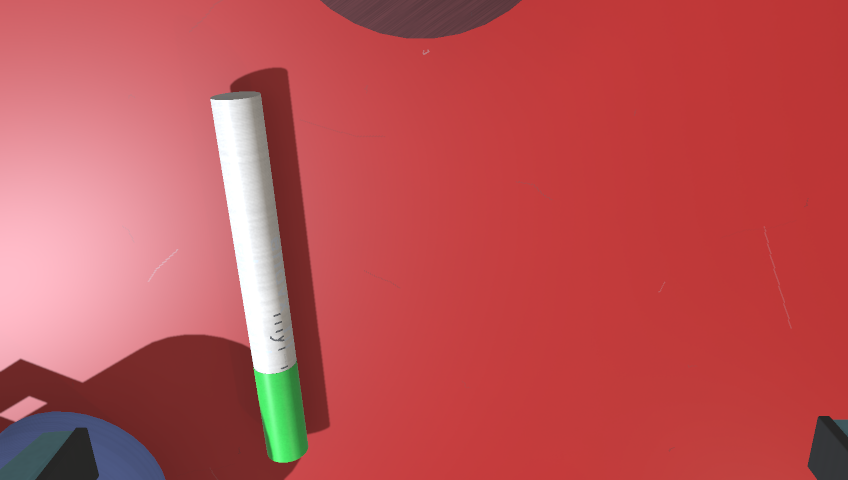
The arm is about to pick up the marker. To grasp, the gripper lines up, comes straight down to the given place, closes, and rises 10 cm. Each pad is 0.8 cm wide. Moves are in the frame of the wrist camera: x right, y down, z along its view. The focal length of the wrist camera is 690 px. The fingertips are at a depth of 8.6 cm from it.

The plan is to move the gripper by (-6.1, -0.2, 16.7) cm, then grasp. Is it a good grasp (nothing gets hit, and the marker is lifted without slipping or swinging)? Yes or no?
Yes

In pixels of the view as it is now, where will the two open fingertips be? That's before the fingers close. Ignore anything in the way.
(147, 306) and (387, 302)

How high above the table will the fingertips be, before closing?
0.7 cm
